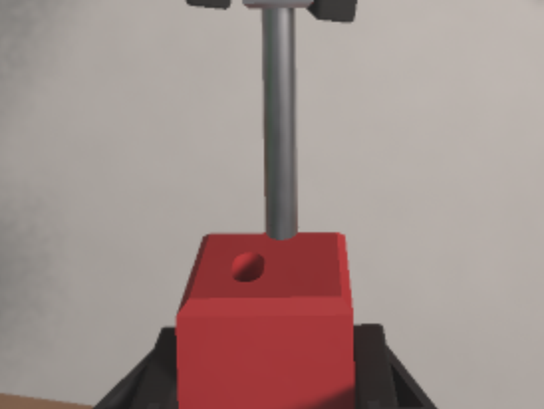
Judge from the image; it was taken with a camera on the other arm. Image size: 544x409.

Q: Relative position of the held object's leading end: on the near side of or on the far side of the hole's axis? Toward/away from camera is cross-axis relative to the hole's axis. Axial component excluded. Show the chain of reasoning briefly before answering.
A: Tip at (281, 225), hole at (248, 266)
Gap along the axis ≈ 11.3 mm
Pushed straight in, it lands at (282, 290)
Its miss has a component of 26.1 px to the near side
Scale that way ≈ 3.87 px/mm
Offset = 26.1 / 3.87 = 6.7 mm
Answer: Near side
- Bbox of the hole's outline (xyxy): [230, 252, 264, 282]
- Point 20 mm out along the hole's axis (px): (245, 159)
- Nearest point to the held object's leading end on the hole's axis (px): (246, 206)
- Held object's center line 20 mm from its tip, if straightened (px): (280, 109)
